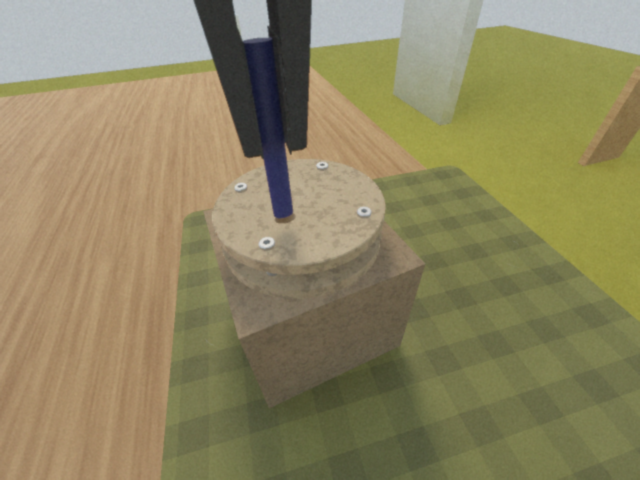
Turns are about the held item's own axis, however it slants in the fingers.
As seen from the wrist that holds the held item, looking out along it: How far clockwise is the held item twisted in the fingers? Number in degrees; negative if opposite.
-10
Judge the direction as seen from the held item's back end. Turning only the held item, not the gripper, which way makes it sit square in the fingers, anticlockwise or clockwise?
Clockwise
